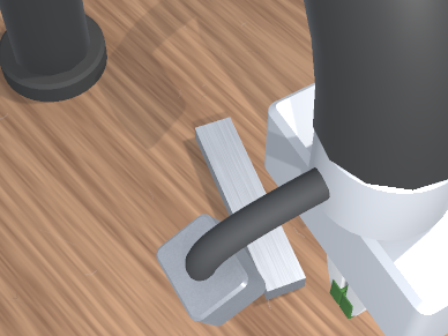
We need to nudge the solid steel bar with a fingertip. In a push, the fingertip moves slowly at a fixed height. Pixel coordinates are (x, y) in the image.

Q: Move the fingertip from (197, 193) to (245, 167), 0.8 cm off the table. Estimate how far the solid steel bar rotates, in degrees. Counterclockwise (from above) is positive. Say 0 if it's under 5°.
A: -22
